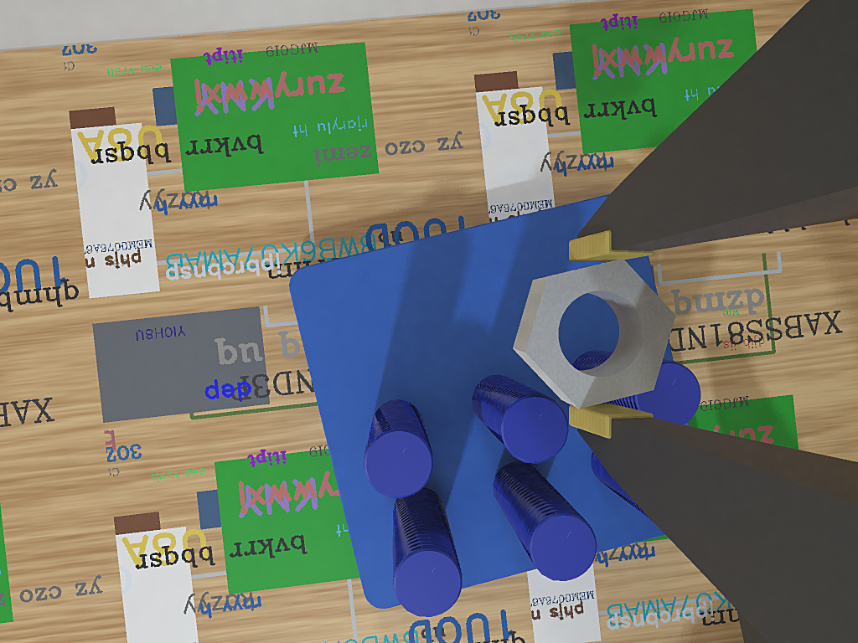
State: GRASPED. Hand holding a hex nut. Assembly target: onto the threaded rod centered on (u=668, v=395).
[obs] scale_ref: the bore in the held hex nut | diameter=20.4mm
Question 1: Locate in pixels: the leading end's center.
(580, 331)
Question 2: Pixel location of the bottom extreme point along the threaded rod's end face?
(663, 426)
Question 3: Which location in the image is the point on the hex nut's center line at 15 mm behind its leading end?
(598, 333)
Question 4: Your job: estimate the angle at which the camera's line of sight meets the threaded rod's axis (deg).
23°
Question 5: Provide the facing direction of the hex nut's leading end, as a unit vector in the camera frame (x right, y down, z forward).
[-0.05, -0.02, 1.00]
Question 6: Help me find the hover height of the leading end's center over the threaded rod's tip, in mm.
14 mm
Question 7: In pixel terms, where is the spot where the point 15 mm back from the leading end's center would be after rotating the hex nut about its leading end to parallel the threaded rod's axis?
(598, 332)
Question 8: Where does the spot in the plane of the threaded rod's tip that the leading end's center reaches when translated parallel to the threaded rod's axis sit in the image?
(567, 330)
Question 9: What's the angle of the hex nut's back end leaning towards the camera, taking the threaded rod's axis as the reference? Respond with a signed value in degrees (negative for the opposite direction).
0
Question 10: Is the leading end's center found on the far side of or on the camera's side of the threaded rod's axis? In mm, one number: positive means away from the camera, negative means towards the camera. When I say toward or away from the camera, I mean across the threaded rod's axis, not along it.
-32
